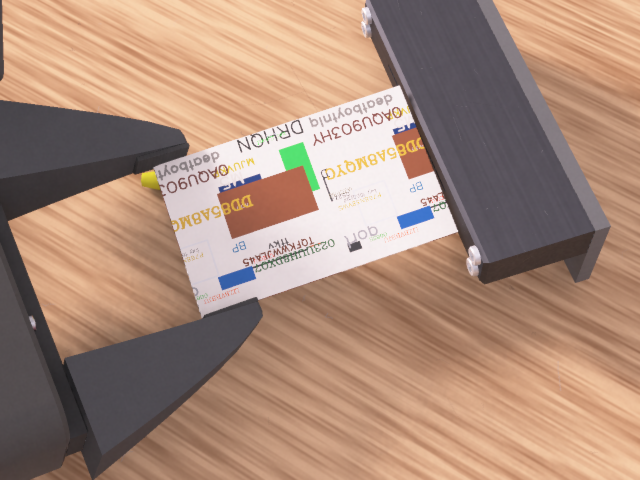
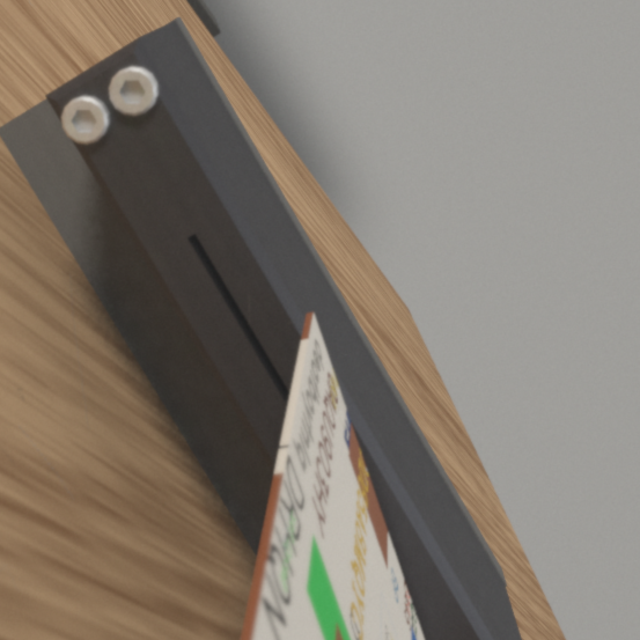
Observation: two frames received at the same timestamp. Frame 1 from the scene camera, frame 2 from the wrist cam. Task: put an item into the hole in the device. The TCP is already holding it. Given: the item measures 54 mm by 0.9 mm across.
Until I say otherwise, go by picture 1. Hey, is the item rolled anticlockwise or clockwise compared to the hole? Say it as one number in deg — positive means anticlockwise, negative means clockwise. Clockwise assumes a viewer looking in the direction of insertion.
-11
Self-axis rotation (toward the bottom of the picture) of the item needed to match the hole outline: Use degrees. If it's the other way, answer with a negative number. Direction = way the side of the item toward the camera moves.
-11
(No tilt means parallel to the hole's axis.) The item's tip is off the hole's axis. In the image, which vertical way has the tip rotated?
Up
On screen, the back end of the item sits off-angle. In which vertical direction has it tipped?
Down
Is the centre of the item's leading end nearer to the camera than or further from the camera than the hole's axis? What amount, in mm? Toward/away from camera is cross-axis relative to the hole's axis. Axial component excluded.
nearer, 10.6 mm
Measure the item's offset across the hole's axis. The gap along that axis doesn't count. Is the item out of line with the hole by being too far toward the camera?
Yes
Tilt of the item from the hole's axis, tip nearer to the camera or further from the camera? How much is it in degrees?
nearer, 4 deg
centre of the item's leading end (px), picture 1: (428, 157)
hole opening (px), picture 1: (415, 126)
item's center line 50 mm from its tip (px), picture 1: (283, 206)
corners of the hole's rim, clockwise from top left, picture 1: (389, 66), (444, 188), (444, 190), (389, 68)
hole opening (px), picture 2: (293, 407)
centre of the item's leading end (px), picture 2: (372, 496)
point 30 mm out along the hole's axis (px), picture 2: (288, 530)
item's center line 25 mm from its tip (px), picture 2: (369, 619)
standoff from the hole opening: 1.5 mm
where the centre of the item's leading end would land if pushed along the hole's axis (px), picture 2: (371, 490)
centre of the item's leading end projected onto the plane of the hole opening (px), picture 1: (432, 156)
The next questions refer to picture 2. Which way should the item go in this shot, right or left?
It should go left.
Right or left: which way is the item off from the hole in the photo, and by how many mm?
Right, 9.6 mm
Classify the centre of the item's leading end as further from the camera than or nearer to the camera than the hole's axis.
further
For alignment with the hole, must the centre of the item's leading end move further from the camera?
no
